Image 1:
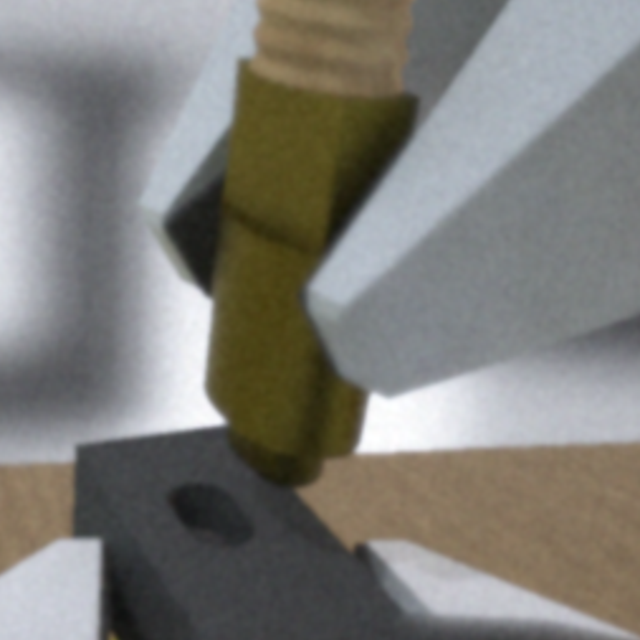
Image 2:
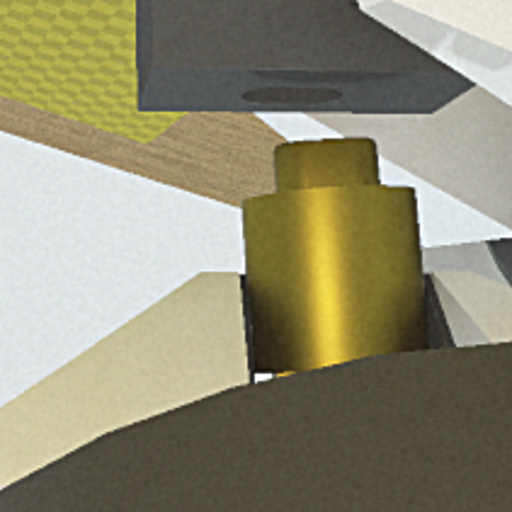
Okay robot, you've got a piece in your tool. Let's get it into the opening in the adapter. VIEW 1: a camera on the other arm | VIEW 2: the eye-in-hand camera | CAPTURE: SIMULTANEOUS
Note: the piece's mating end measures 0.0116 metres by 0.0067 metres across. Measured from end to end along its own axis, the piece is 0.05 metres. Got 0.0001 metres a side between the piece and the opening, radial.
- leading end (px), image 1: (273, 458)
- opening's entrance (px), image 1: (210, 513)
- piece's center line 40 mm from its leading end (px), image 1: (329, 47)
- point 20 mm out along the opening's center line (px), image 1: (228, 330)
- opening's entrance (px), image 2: (292, 95)
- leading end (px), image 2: (324, 144)
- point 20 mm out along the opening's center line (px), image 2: (299, 268)
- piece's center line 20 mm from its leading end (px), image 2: (339, 326)
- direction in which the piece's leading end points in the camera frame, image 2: [-0.06, -0.98, 0.18]
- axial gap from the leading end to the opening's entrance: 0.68 cm
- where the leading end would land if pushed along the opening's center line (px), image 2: (321, 84)
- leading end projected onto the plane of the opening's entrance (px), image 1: (265, 516)
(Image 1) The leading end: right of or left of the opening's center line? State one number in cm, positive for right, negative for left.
0.56
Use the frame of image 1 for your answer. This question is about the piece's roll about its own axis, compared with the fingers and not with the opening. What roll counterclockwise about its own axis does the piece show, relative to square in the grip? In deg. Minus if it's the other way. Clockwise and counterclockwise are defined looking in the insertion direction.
-1.1
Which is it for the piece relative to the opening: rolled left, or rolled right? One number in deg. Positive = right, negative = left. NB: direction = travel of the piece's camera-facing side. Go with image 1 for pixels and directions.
7.9
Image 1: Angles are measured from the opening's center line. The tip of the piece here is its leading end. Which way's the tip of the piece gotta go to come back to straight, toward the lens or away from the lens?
Toward
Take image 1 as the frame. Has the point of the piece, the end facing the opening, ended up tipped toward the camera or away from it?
Away from it
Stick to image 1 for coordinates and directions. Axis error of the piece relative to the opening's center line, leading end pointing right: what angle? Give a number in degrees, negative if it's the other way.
-1.0
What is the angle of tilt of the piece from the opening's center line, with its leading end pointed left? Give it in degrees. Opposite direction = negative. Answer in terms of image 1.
1.0
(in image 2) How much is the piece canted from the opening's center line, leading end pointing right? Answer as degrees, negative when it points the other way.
-2.1
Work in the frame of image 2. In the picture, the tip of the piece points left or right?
left
